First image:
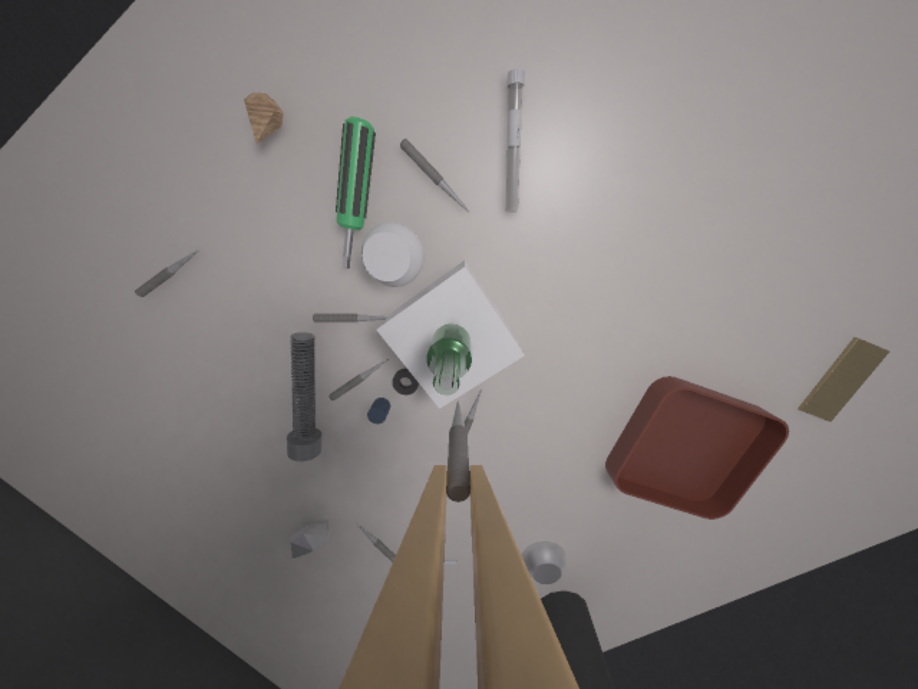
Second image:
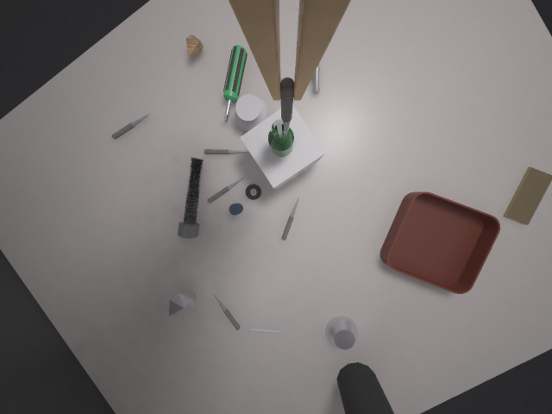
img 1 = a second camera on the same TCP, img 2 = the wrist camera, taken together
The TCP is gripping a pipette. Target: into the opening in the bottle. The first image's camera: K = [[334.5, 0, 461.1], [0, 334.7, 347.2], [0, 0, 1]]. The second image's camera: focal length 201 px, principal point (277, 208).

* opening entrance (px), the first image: (446, 383)
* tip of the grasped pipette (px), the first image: (458, 402)
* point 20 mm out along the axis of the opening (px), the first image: (443, 401)
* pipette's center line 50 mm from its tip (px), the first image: (458, 456)
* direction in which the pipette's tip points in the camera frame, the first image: [-0.01, -0.24, 0.97]
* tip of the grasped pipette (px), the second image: (286, 134)
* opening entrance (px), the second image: (279, 127)
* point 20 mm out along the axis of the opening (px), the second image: (278, 119)
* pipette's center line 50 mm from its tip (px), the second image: (286, 104)
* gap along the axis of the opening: 6.0 mm
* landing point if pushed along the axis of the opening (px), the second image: (286, 136)
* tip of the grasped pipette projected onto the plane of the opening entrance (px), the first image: (458, 397)

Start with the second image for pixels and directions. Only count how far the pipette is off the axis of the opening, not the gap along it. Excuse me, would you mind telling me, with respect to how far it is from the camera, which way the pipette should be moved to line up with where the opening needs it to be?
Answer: Farther from the camera

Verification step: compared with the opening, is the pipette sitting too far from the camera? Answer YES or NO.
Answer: NO

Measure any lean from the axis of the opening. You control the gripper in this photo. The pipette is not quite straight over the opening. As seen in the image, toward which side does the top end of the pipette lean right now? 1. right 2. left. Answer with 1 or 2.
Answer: 1

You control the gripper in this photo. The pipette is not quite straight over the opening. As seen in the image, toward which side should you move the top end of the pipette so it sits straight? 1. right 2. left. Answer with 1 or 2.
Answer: 2

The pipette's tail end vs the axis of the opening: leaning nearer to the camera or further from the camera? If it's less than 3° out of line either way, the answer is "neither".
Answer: further

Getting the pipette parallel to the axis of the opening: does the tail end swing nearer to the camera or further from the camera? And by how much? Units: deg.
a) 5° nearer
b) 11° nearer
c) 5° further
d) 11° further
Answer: a

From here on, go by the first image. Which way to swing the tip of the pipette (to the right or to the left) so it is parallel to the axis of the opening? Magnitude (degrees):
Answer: right, 1°
